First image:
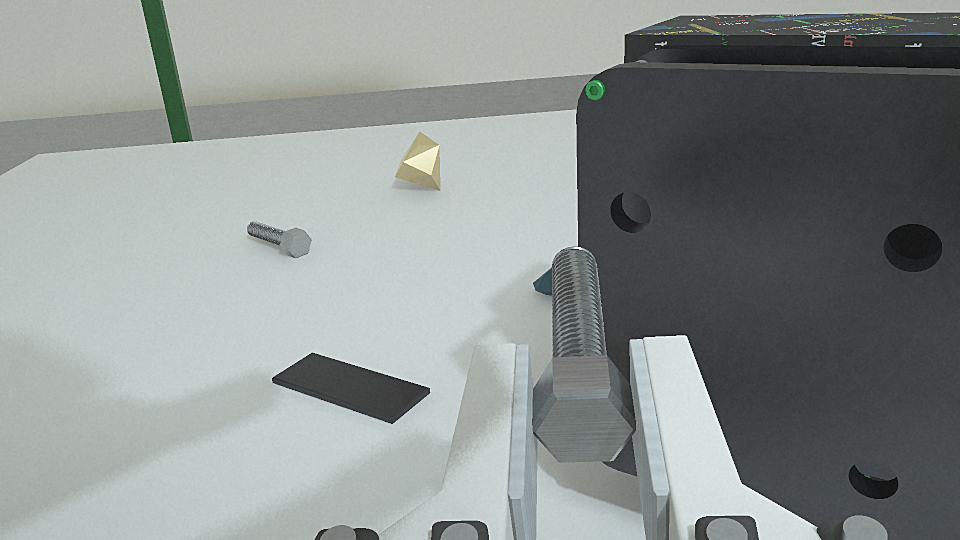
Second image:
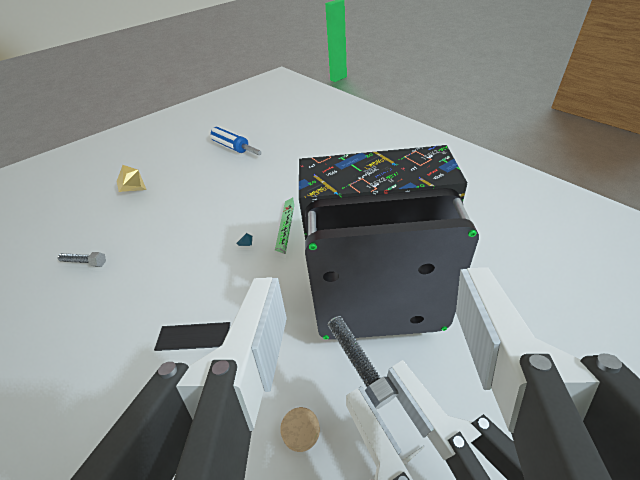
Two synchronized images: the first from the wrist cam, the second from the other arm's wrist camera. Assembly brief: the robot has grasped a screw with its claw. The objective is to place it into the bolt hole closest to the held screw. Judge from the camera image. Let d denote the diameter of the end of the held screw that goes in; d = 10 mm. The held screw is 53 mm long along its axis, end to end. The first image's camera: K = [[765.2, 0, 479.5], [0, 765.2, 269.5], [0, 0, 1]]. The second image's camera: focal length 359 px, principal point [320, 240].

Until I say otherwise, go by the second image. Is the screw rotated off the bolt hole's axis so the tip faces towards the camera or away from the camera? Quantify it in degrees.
8° towards
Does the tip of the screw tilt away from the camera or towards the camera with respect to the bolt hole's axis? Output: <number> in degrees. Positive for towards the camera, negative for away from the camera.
8
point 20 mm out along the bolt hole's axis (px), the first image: [597, 239]
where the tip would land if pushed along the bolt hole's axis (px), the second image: [331, 278]
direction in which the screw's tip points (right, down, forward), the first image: [0.07, -0.52, 0.85]
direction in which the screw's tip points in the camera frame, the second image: [-0.49, -0.68, 0.55]
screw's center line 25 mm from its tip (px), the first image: [578, 331]
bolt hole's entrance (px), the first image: [630, 212]
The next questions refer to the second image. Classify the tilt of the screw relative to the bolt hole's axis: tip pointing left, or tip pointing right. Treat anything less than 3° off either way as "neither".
left
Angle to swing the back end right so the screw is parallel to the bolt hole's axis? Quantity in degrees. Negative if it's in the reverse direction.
-27
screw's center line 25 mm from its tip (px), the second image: [357, 356]
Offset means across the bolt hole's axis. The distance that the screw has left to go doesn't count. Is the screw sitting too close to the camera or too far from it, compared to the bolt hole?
Too far
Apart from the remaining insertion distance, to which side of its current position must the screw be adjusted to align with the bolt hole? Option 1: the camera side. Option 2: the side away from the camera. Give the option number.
1
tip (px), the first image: [574, 264]
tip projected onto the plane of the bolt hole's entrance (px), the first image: [630, 217]
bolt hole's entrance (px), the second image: [331, 276]
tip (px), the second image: [334, 320]
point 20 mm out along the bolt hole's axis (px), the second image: [332, 301]
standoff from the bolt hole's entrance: 33.1 mm
